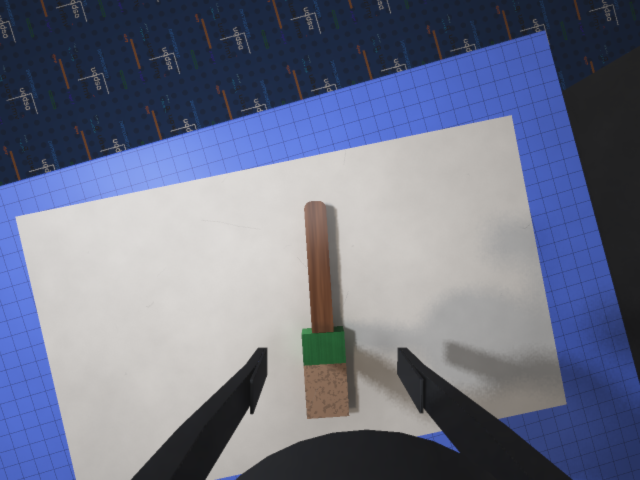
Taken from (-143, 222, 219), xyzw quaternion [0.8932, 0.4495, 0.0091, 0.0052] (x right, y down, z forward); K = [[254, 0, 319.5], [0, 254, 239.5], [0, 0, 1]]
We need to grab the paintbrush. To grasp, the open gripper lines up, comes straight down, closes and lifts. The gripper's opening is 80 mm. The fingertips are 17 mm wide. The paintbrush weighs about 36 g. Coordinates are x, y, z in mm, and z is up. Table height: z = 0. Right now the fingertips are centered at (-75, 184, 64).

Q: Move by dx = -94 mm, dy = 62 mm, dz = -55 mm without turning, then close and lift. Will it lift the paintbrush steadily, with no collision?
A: No

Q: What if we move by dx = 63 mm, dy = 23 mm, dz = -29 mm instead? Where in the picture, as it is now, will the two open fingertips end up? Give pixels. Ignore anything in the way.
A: (352, 390) and (460, 390)

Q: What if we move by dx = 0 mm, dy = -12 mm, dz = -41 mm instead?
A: (265, 344) and (368, 344)

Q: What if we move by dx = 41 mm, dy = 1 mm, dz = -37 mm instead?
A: (310, 378) and (413, 378)

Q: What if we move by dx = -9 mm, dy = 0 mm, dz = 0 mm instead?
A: (258, 349) and (388, 349)

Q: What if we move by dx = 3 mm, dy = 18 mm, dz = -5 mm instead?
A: (295, 344) and (420, 344)

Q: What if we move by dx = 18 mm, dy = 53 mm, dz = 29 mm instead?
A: (363, 354) and (520, 354)

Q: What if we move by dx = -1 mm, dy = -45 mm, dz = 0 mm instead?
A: (208, 402) and (337, 401)

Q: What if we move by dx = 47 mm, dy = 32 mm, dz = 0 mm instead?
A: (355, 390) and (482, 390)
